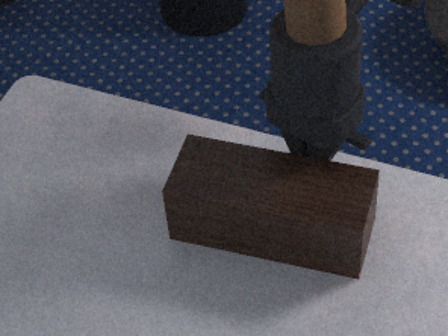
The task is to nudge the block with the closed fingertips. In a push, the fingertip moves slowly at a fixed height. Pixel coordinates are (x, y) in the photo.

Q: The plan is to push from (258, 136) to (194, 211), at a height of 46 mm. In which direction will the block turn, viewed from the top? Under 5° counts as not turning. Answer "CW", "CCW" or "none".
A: CCW
